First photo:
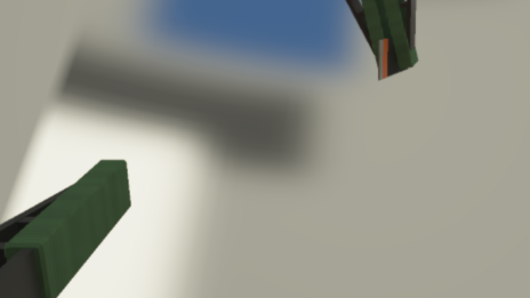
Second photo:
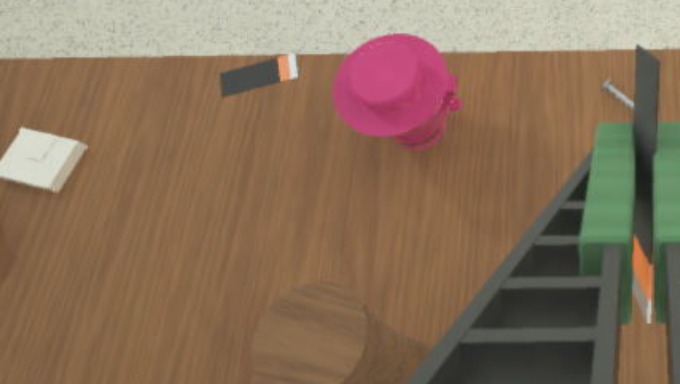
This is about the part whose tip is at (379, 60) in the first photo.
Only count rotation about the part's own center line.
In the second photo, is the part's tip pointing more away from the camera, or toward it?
away
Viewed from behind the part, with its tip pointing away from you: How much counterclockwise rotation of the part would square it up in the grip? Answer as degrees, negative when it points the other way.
-12
